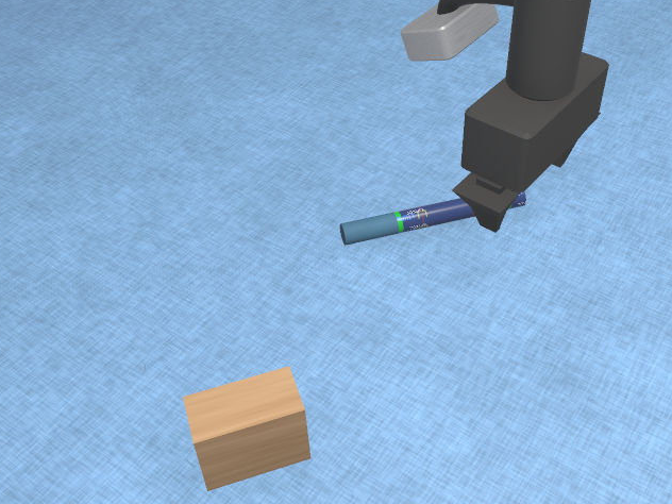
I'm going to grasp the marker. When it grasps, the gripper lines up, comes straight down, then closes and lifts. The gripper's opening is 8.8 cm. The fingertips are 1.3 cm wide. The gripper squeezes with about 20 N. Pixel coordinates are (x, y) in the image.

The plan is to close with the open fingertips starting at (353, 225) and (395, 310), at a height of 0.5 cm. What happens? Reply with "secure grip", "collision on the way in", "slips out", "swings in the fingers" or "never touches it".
secure grip
